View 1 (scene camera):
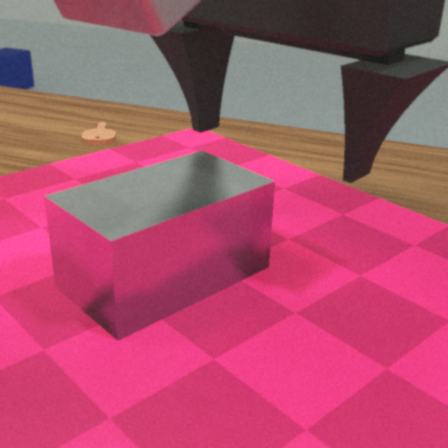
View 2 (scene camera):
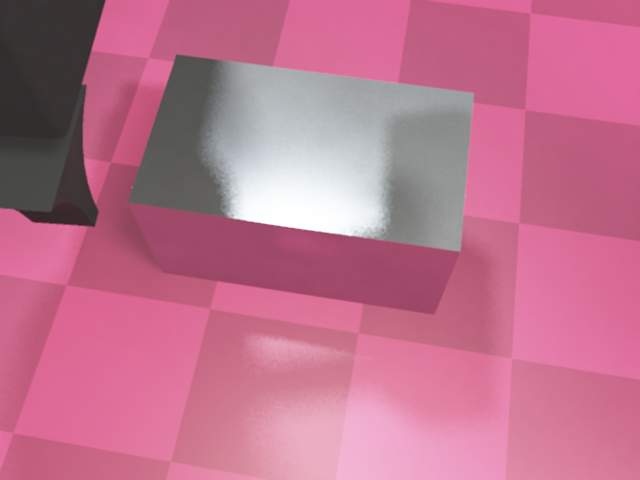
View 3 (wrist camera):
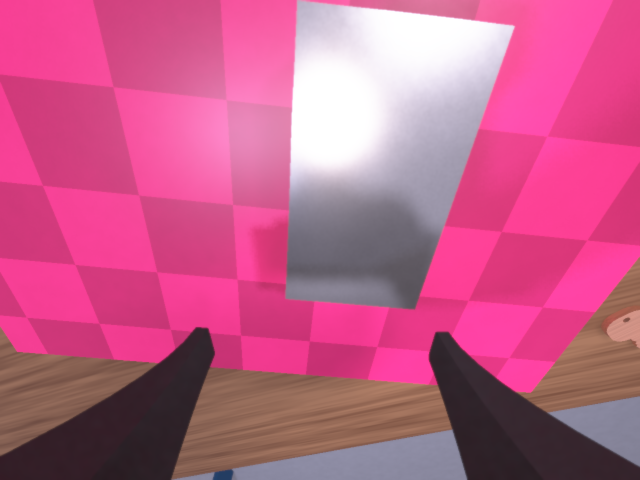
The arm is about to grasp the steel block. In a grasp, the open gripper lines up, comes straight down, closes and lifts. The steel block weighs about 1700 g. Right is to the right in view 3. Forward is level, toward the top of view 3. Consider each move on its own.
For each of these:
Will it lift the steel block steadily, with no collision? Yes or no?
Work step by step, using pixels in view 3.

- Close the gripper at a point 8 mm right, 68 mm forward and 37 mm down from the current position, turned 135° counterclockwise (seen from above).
Open fingertips: (257, 54) and (406, 221)
Their height above the table: 16 mm
Way in: a finger hits the steel block at (429, 266).
Answer: No

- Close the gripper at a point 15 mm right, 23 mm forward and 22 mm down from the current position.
Open fingertips: (256, 261) and (458, 264)
Their height above the table: 30 mm
Way in: clear.
The fingers overlap it by 16 mm from their tips.
Width at the pads: 52 mm
Once gripped, the pads press on it head-on.
Weight: about 1700 g
Center of mass: (361, 178), 37 mm horizontally from the middle of where it's gripped
That's more twist than the pads can resist.
Answer: No
